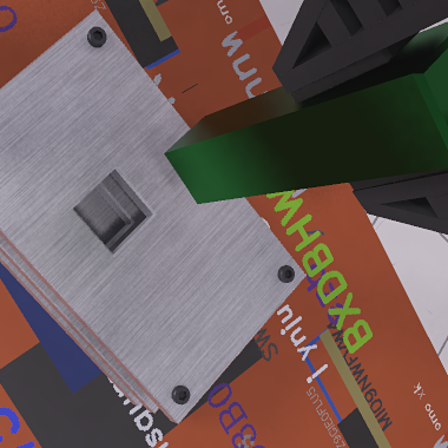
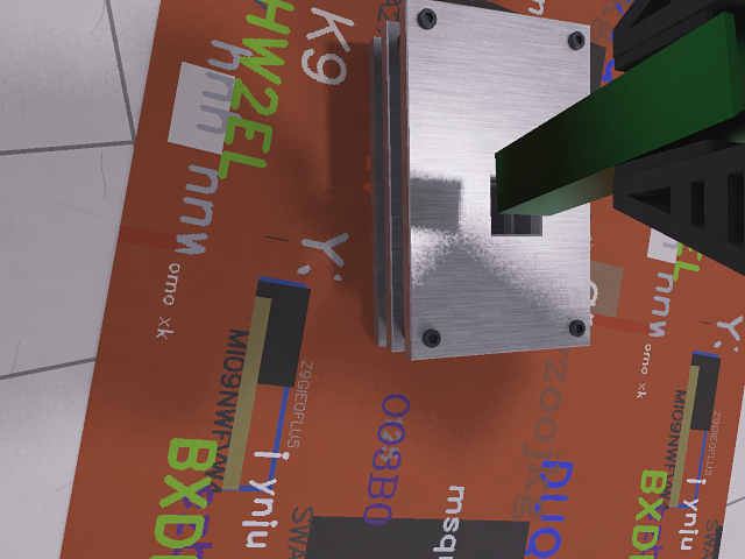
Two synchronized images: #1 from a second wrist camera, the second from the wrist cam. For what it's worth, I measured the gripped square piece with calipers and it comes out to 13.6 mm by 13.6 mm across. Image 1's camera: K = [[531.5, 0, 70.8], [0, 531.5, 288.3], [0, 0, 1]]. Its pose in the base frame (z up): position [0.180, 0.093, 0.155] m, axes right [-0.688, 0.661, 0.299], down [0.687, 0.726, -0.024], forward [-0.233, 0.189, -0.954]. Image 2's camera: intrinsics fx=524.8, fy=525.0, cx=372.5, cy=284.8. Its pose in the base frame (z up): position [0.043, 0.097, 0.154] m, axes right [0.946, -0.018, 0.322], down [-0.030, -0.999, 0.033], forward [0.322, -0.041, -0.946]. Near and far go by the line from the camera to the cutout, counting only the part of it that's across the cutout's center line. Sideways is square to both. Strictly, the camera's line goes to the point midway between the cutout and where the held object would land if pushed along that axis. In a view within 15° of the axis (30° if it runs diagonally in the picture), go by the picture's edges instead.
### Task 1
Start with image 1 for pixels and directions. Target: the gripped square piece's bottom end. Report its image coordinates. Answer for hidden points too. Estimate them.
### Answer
(199, 160)

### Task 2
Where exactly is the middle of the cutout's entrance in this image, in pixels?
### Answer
(115, 211)

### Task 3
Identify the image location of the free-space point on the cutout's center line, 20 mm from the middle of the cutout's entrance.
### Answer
(149, 196)

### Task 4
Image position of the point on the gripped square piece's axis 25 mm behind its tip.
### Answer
(284, 137)

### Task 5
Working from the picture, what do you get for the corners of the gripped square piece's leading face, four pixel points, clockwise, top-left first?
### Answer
(165, 154), (202, 121), (230, 166), (196, 200)

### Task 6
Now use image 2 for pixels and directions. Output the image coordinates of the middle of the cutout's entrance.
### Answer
(516, 205)

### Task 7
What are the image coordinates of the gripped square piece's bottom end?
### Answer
(520, 185)

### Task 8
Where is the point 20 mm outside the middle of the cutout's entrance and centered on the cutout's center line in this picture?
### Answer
(565, 196)

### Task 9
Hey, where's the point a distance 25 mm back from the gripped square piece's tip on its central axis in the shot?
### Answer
(600, 148)

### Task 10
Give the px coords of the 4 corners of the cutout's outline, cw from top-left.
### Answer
(491, 176), (540, 178), (540, 234), (492, 233)

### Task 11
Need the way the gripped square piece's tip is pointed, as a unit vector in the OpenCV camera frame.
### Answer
[-0.31, 0.09, 0.95]

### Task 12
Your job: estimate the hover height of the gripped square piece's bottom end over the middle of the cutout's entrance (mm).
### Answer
21.8

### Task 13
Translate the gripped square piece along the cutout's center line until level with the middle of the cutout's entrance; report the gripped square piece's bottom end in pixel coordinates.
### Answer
(472, 197)

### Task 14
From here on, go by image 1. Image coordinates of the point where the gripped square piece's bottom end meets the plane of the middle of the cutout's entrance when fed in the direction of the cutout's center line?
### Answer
(154, 182)

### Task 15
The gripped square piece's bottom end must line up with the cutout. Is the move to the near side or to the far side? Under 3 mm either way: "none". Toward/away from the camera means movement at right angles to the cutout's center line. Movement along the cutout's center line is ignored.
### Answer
Near side

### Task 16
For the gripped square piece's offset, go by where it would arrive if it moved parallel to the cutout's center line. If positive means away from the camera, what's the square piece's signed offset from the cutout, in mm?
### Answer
+13.6 mm

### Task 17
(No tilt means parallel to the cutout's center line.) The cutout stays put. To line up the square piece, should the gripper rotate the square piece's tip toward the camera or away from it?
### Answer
Rotate the tip 3° away from the camera.

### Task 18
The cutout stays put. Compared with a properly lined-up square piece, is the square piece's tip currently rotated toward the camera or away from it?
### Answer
The tip is rotated 3° toward the camera.

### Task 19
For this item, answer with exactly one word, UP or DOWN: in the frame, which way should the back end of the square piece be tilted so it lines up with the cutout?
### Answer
UP

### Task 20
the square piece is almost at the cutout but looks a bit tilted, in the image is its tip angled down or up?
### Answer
its tip is angled up.
